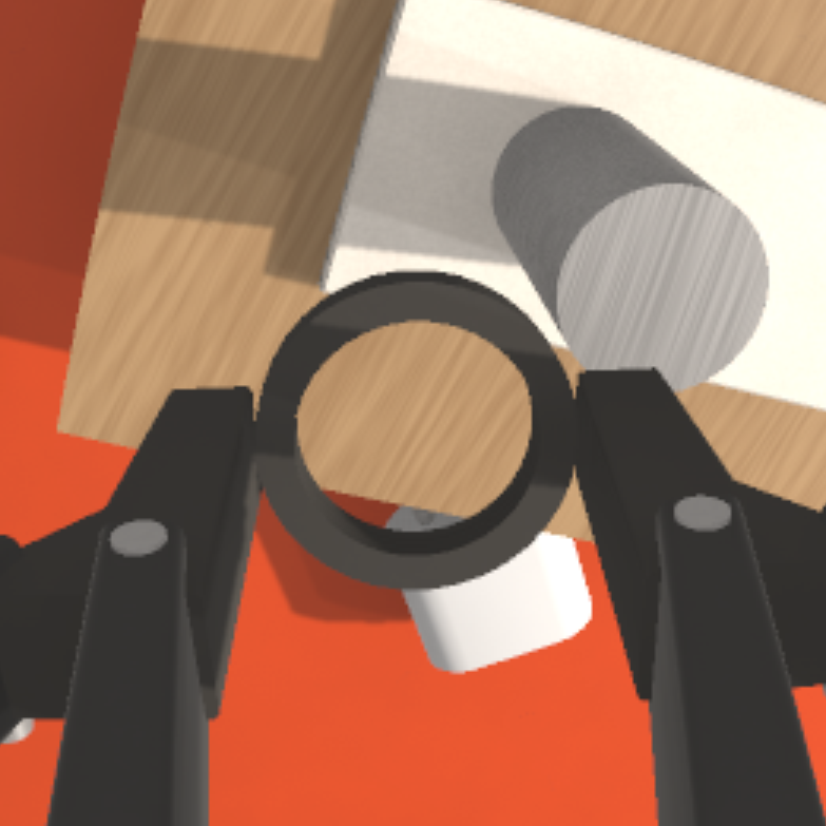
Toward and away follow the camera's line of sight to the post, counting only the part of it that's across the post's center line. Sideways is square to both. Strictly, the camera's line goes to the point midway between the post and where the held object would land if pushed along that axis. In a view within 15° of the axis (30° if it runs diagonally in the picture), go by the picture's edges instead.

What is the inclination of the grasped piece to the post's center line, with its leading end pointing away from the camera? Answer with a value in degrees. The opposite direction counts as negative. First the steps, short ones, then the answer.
If it were straight, the grasped piece would be seen about 27° from end-on
It's seen about 18° from end-on
Its back end leans 27 - 18 = 9° toward the camera, so its leading end points away from the camera
Answer: 9
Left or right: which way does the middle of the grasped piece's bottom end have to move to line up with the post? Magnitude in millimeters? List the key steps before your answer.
Leading end at x=414, y=422, post at x=665, y=292
Gap along the axis ≈ 2.7 mm
Pushed straight on, it lands at x=412, y=412
Its miss has a component of 281.1 px left
Scale that way ≈ 8.99 px/mm
Offset = 281.1 / 8.99 = 31.3 mm
Answer: 31.3 mm right
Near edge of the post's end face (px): x=621, y=196
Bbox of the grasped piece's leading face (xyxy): [260, 270, 567, 563]
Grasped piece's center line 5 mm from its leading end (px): x=416, y=436
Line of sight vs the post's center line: 26°
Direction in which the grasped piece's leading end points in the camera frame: [-0.03, -0.25, 0.97]
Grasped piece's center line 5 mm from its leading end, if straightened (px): x=419, y=442
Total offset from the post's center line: 31.3 mm
